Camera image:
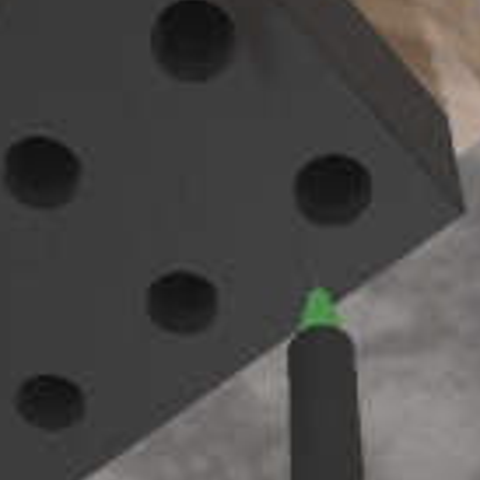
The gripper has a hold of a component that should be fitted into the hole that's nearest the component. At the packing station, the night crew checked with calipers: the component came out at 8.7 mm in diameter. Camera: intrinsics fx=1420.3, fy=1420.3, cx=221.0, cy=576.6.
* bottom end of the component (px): (317, 280)
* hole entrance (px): (332, 191)
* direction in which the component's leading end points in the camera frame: [0.02, -0.72, 0.70]
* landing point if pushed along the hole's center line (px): (313, 191)
